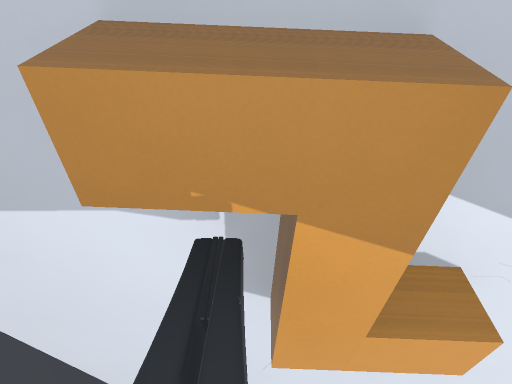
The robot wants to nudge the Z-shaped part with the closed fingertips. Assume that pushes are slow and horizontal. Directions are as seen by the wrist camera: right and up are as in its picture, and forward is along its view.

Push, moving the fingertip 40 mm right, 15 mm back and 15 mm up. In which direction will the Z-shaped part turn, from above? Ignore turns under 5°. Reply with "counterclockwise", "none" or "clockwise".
clockwise

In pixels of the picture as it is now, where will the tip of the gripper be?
[375, 194]

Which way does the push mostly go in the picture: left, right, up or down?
right

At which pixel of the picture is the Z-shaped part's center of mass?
[330, 246]

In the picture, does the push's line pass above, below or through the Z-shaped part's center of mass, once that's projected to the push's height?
Above it

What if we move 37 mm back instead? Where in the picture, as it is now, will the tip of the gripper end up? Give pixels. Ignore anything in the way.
[195, 284]

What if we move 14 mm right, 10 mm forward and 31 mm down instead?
[267, 334]
